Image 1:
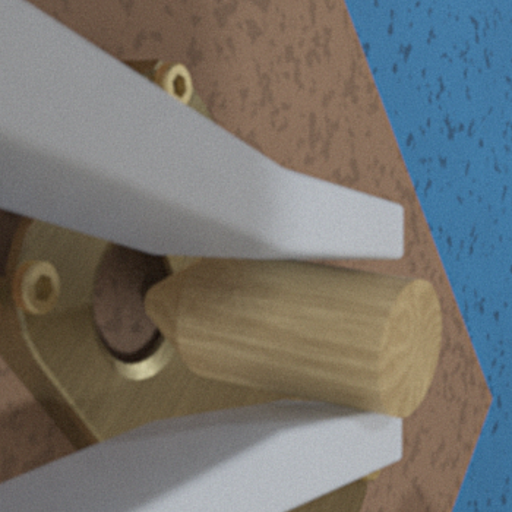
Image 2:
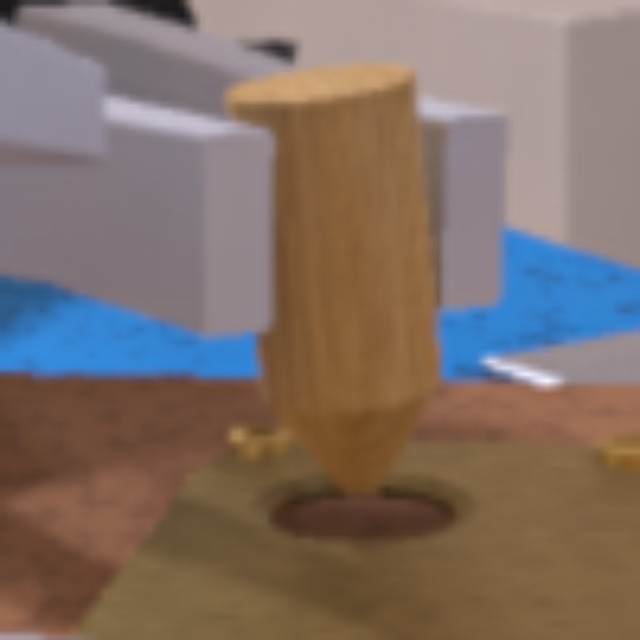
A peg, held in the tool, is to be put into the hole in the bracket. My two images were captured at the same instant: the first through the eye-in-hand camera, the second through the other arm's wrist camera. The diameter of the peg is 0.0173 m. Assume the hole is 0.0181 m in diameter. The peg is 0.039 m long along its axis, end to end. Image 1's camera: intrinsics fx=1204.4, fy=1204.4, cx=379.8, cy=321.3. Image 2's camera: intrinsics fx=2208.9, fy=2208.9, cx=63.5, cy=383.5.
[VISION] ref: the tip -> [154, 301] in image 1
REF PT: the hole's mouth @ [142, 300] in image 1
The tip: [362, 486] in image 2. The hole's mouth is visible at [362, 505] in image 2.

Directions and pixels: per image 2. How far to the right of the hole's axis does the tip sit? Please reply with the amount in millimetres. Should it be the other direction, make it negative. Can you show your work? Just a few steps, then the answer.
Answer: Tip at [362, 486], hole at [362, 505]
Gap along the axis ≈ 1.9 mm
Pushed straight in, it lands at [362, 505]
Its miss has a component of 0.3 px to the right
Scale that way ≈ 10.43 px/mm
Offset = 0.3 / 10.43 = 0.0 mm
So: 0.0
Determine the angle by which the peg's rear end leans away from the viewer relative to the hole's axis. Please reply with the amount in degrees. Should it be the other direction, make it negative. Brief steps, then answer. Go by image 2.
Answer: If it were straight, the peg would be seen about 72° from end-on
It's seen about 70° from end-on
Its rear end leans 72 - 70 = 2° toward the viewer, so its tip points away from the viewer
So: -2
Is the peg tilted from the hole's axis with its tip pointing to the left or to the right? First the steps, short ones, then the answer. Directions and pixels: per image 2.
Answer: Tip at [362, 486]
30 mm back along its center line: [330, 183]
If it were straight, that would be at [355, 178]
The difference has a component of 25.3 px to the left
At about 10.85 px/mm, that's 25.3 / 10.85 = 2.3 mm
Its rear end leans asin(2.3 / 30) = 4° that way, so its tip points to the right
So: right
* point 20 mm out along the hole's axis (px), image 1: [266, 309]
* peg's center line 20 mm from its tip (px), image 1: [277, 324]
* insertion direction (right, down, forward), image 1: [-0.89, -0.07, 0.44]
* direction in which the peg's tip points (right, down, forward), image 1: [-0.88, -0.16, 0.44]
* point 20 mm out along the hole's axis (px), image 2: [358, 303]
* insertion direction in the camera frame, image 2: [0.05, 0.97, 0.25]
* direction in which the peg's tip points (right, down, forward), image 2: [0.14, 0.95, 0.28]
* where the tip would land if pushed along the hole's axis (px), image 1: [142, 300]
